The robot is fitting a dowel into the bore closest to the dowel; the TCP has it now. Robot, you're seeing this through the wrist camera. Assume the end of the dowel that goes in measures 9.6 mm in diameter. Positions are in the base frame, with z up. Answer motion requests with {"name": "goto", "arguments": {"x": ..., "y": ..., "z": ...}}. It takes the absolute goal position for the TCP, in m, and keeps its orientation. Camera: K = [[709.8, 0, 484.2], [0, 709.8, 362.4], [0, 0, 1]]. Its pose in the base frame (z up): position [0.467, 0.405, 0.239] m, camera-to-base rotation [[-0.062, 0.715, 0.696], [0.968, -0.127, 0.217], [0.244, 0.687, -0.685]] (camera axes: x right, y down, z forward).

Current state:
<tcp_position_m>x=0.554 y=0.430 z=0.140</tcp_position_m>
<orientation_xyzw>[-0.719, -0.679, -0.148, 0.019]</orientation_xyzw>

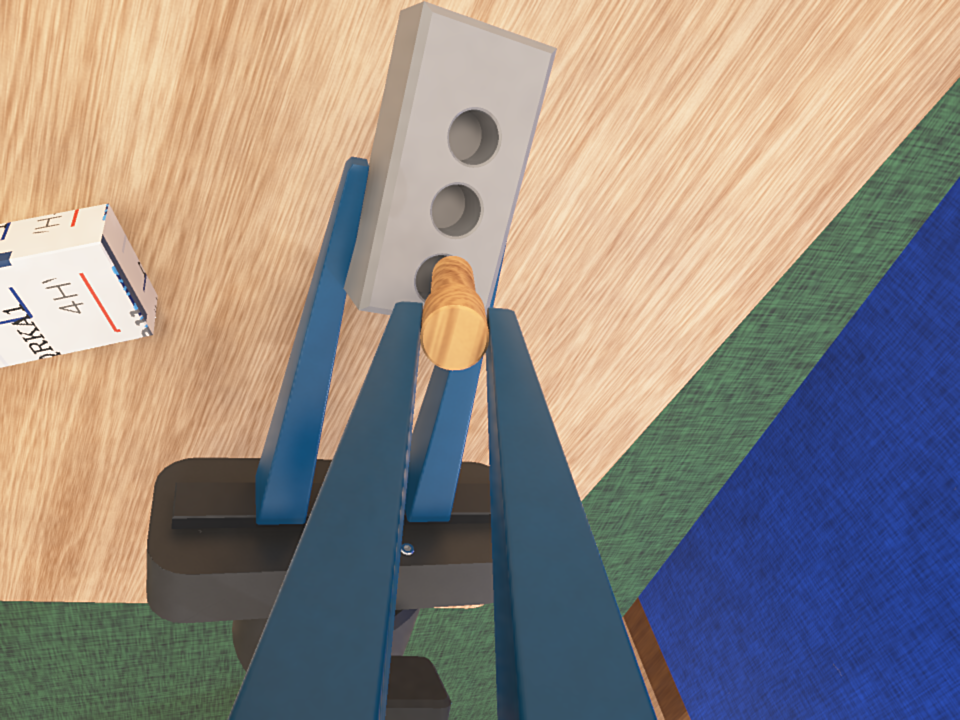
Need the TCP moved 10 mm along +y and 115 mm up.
{"name": "goto", "arguments": {"x": 0.554, "y": 0.440, "z": 0.255}}

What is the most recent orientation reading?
[-0.719, -0.679, -0.148, 0.019]

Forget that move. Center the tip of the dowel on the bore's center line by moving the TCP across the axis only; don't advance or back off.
{"name": "goto", "arguments": {"x": 0.557, "y": 0.429, "z": 0.141}}
